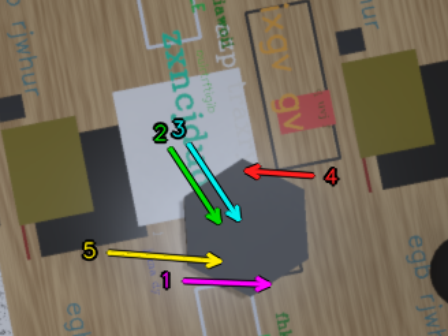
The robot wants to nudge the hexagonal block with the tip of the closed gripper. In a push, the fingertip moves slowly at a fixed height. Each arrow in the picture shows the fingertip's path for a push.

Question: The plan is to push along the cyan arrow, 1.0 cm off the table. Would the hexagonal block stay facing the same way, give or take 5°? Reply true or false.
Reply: true
